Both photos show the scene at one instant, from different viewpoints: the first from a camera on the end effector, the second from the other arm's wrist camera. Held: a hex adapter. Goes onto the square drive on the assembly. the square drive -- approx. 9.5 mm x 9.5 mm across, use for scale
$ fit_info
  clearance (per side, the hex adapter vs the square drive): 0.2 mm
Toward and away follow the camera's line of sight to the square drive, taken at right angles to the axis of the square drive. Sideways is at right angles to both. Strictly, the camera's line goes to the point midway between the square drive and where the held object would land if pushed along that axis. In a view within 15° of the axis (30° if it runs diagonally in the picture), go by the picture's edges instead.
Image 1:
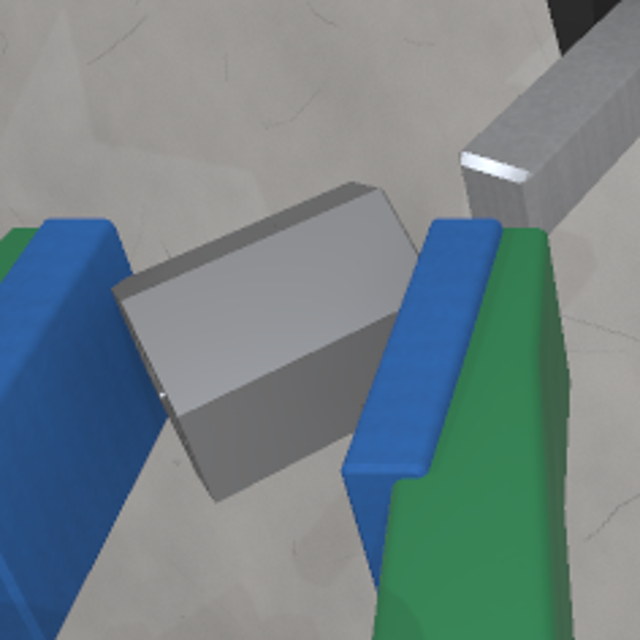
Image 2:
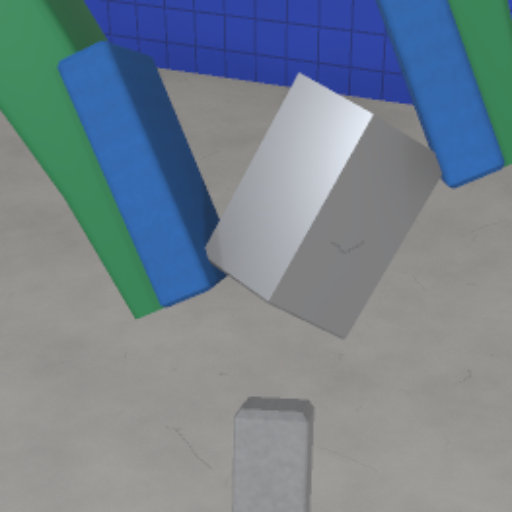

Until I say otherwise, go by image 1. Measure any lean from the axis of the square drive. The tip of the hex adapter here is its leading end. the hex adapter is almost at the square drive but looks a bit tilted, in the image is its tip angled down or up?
its tip is angled down.

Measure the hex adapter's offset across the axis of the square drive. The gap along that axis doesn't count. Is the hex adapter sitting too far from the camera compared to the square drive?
No

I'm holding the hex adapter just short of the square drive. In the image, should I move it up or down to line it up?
down

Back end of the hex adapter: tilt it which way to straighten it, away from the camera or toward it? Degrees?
Toward the camera, 19.5°
